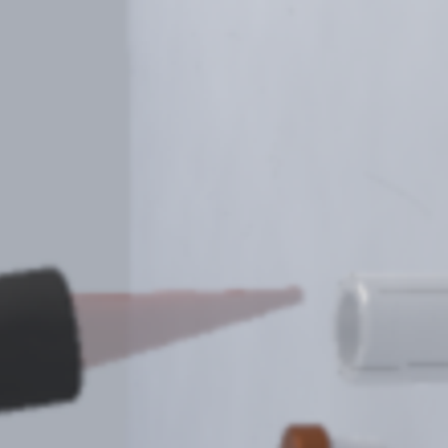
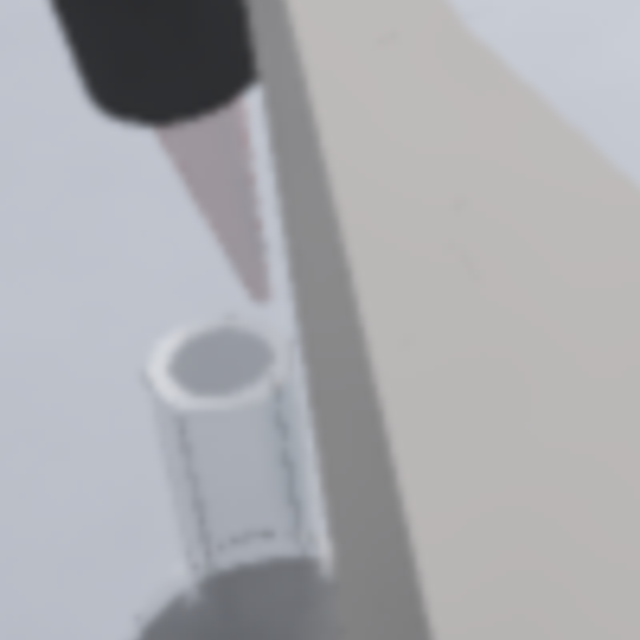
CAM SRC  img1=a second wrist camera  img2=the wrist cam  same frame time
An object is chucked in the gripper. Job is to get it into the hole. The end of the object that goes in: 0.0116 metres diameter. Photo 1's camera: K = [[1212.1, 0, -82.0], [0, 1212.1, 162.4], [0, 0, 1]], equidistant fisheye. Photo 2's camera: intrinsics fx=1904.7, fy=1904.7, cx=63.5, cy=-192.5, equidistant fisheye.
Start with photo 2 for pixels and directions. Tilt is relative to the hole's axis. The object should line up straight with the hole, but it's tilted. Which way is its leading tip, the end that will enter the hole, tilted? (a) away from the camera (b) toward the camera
a
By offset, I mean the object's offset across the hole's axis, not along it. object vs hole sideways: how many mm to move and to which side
6.0 mm, left
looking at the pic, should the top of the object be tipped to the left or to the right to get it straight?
right
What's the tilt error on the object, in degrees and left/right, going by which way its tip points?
7° right
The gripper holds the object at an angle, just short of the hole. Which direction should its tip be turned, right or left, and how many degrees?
Left, 7 degrees
